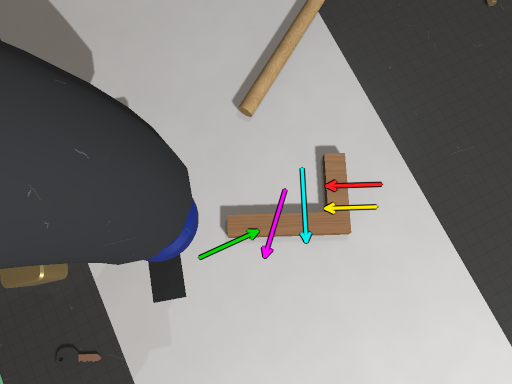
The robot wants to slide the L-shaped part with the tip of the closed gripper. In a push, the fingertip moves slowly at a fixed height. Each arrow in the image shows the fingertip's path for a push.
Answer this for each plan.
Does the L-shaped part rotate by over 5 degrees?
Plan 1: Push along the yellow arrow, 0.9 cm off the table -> No.
